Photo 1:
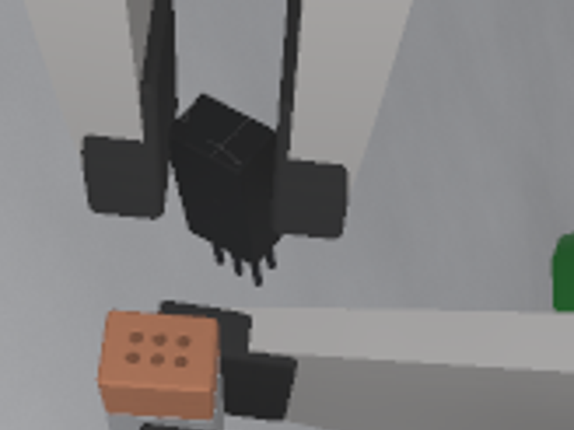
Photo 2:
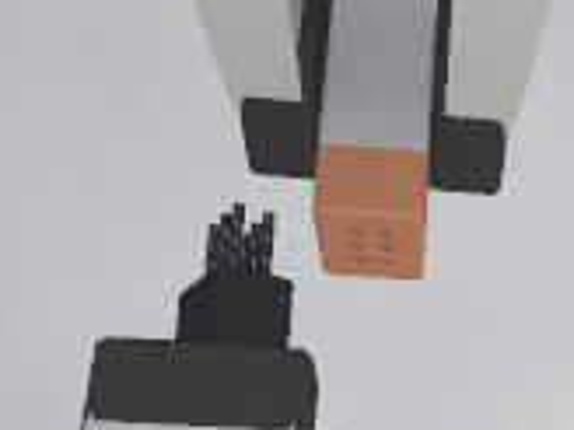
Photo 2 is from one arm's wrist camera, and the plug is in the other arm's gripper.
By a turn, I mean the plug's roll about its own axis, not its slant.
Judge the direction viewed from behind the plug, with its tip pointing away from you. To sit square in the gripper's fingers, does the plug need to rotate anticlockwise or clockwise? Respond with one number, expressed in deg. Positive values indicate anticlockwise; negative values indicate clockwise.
32
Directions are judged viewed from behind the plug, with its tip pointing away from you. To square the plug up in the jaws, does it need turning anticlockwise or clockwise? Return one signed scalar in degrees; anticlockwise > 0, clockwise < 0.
32
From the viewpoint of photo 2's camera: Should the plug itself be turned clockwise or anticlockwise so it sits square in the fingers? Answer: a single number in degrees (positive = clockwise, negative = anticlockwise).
-32
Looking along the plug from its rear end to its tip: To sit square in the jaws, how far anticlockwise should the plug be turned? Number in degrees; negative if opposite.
32
